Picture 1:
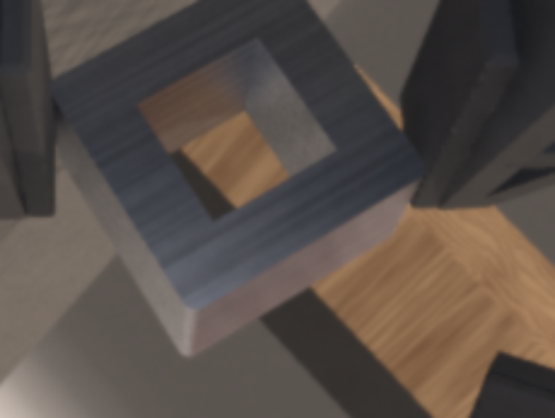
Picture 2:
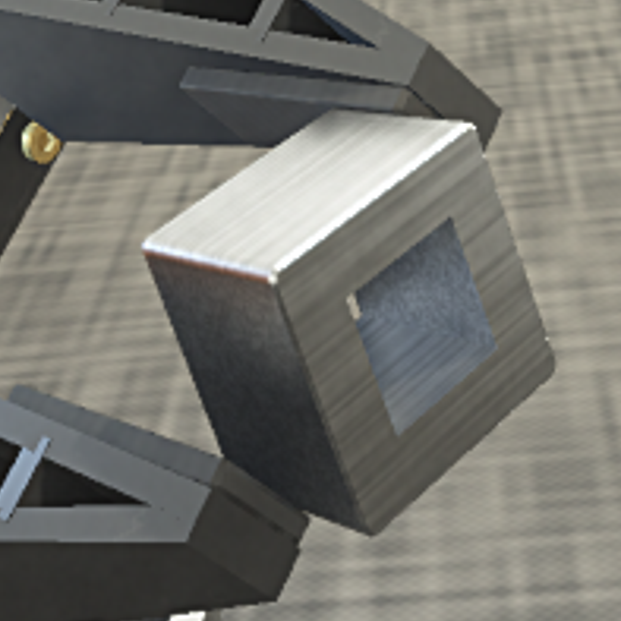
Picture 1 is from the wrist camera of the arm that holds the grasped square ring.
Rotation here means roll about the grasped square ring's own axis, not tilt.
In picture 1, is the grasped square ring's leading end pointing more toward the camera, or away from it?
Away
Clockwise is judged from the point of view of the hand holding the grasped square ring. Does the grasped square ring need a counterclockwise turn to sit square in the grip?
No
